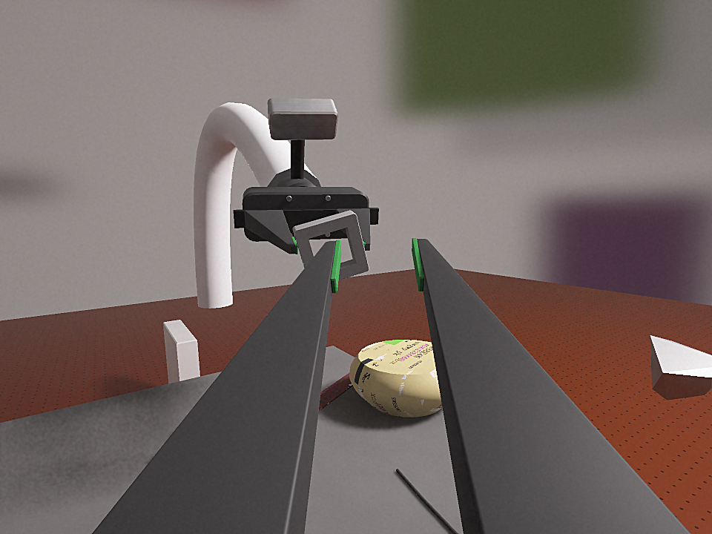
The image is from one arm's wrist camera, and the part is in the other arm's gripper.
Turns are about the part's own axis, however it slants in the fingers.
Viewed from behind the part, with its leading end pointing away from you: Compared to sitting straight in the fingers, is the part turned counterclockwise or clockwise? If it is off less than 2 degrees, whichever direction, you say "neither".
Clockwise

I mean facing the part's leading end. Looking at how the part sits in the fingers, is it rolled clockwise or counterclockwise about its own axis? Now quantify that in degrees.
Counterclockwise, 15.0 degrees

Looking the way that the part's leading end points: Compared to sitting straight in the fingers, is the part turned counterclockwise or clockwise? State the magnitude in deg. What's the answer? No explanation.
Clockwise, 15.0 degrees
